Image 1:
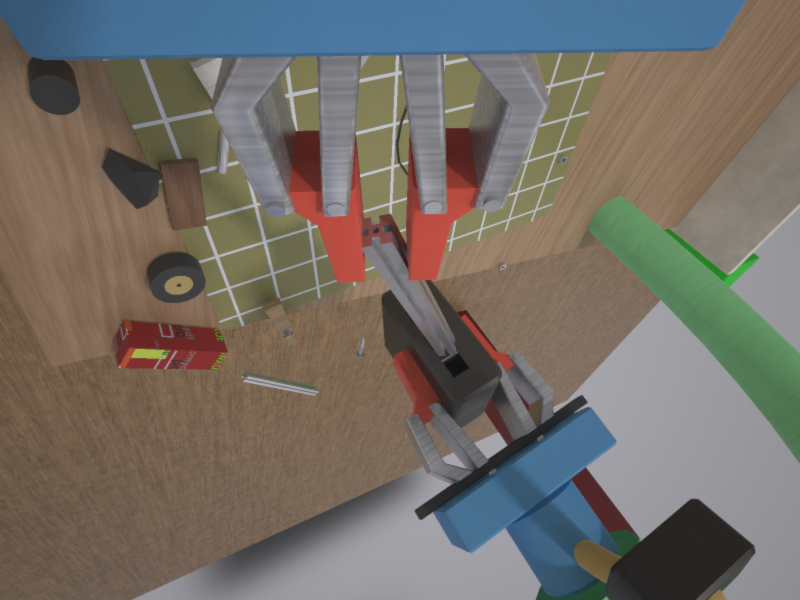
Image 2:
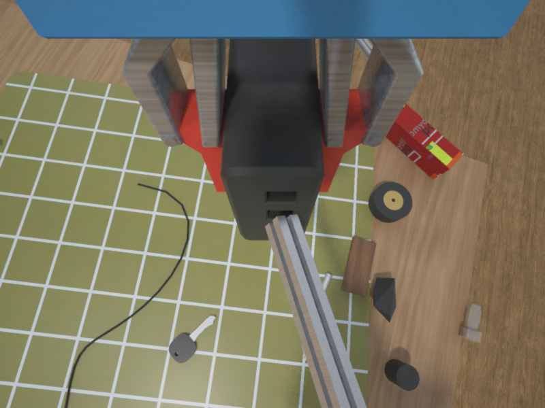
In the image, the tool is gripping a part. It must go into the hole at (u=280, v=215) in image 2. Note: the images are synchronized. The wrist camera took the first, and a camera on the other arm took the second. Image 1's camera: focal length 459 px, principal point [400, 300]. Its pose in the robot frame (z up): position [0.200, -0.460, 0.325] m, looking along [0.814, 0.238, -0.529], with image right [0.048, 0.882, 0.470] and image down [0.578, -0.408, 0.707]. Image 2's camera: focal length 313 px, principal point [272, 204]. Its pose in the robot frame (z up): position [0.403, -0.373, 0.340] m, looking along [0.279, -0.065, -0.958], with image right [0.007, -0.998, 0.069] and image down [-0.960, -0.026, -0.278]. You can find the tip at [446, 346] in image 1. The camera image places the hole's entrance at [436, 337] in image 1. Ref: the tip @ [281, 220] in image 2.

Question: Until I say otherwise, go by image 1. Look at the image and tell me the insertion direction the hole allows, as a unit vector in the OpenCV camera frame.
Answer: [0.00, 0.51, 0.86]
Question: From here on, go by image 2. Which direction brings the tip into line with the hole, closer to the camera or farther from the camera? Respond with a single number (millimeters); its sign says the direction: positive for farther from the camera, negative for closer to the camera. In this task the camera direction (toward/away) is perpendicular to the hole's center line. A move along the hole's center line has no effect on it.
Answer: 10.1
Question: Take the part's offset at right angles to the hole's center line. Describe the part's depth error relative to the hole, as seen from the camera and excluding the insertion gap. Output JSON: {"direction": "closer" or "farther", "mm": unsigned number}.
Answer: {"direction": "closer", "mm": 10.1}
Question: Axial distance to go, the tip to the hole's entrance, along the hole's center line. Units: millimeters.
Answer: 5.8 mm
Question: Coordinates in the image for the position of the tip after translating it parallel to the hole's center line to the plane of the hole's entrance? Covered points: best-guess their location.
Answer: [280, 207]
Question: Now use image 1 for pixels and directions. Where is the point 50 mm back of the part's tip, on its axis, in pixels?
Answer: [430, 319]
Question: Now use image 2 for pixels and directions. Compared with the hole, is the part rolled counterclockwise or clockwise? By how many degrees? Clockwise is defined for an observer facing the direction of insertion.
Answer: Clockwise, 30°
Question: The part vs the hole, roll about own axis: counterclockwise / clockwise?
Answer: Clockwise
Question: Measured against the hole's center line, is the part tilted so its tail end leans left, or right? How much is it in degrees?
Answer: Right, 17°
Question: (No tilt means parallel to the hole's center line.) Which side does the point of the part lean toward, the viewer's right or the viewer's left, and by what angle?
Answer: The viewer's left, 17°
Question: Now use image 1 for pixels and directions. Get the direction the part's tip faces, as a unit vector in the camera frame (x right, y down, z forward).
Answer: [0.25, 0.35, 0.90]
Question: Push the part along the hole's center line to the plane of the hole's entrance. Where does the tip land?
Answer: [446, 350]
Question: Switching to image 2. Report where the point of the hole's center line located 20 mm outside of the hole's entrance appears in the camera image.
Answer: [280, 260]
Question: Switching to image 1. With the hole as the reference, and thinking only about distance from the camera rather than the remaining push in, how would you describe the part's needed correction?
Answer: Further from the camera
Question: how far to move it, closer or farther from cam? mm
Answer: farther, 7.4 mm
